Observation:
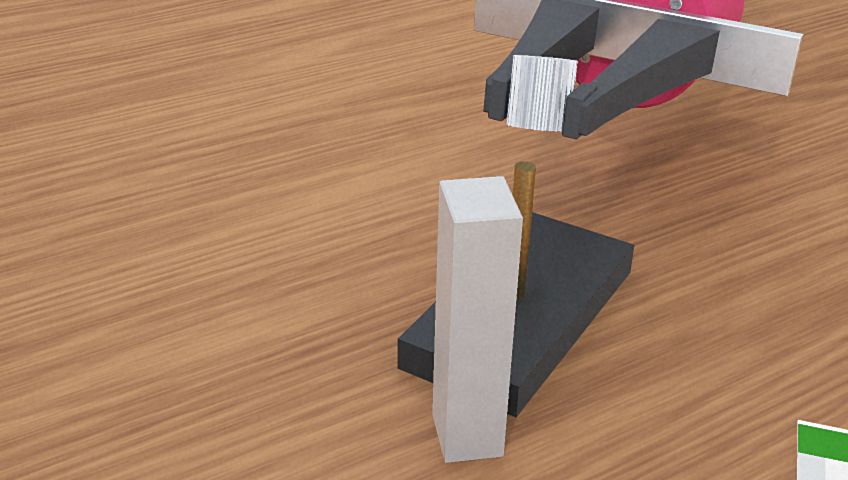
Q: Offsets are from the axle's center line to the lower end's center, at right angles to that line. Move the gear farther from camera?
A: No

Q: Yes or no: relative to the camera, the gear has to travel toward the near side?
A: Yes

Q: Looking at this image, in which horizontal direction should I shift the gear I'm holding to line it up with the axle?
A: To the left.

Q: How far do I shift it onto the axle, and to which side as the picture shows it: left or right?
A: 3.2 mm to the left

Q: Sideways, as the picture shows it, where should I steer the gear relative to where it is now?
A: Further left

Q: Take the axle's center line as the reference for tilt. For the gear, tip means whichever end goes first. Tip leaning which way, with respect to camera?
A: Toward the camera.
